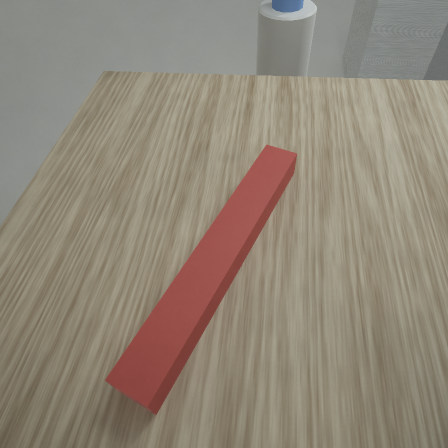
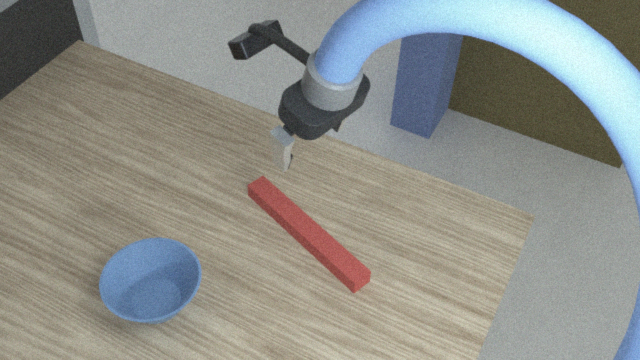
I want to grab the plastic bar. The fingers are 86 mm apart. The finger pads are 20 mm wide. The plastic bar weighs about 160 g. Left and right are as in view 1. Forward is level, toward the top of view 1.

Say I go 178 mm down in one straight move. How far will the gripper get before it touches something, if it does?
All the way
